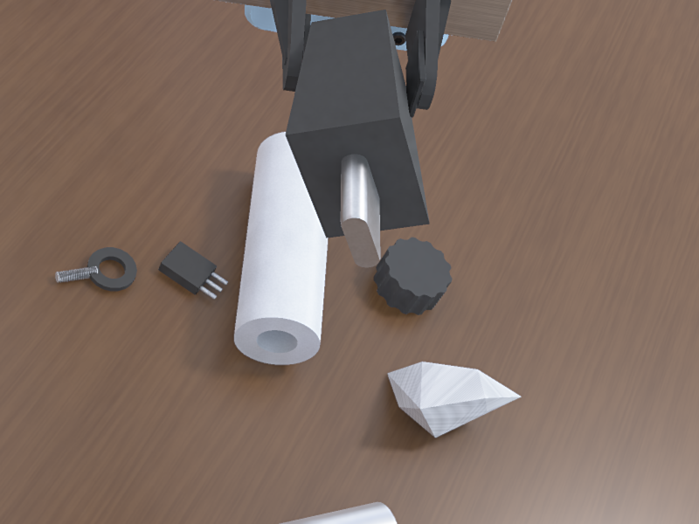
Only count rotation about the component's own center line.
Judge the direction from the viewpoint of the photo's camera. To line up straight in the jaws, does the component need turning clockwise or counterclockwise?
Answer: Clockwise

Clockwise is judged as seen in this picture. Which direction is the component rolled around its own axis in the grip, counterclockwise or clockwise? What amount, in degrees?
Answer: Counterclockwise, 24 deg

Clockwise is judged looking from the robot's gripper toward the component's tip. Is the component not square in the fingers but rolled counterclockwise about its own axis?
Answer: No
